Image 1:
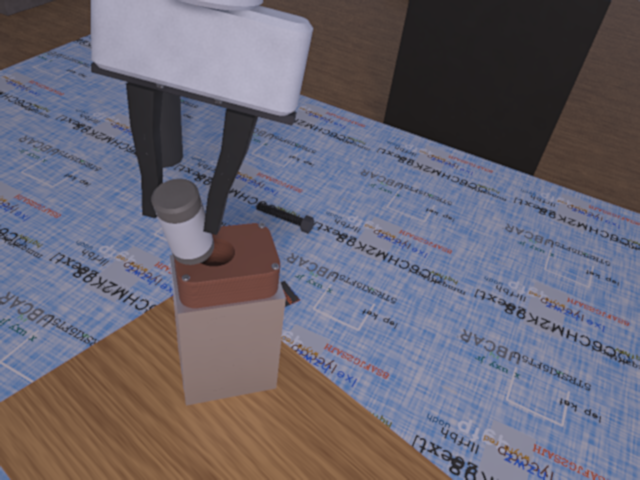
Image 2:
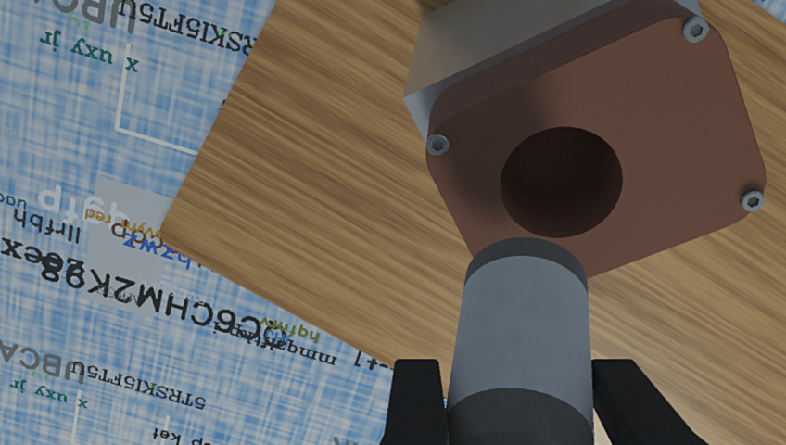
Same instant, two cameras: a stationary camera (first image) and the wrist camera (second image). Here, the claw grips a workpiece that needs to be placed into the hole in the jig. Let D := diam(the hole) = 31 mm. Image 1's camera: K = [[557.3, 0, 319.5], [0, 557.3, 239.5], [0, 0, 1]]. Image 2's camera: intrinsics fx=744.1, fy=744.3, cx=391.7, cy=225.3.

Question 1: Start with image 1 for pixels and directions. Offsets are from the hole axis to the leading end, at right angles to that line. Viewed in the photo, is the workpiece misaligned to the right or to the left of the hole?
Left
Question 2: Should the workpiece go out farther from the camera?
Yes
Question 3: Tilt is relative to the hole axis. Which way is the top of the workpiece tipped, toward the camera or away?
toward
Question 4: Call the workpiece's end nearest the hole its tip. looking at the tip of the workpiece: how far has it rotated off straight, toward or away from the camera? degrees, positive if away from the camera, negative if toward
+9.6°
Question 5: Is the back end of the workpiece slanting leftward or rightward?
It slants leftward.
